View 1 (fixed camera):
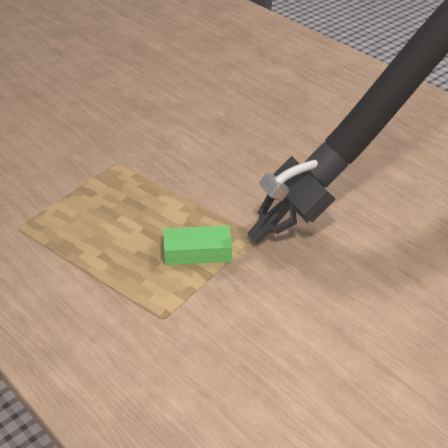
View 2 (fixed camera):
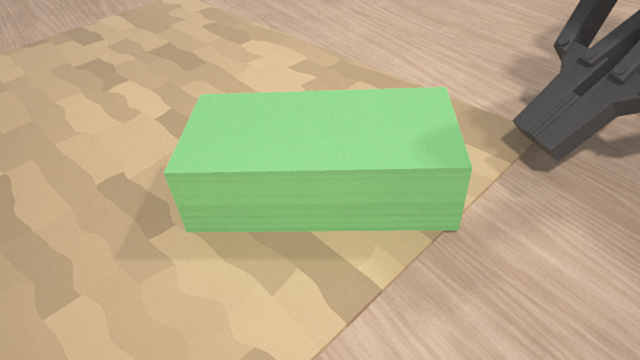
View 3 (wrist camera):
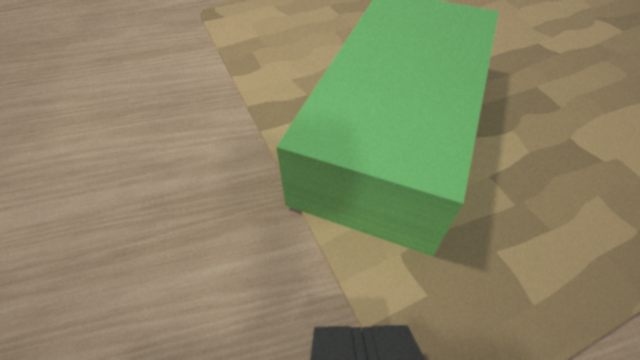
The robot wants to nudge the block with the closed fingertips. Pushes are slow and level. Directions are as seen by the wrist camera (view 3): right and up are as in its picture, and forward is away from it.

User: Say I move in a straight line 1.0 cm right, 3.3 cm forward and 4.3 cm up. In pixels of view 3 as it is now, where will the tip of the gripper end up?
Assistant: [379, 178]

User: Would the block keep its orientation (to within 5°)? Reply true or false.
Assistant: true
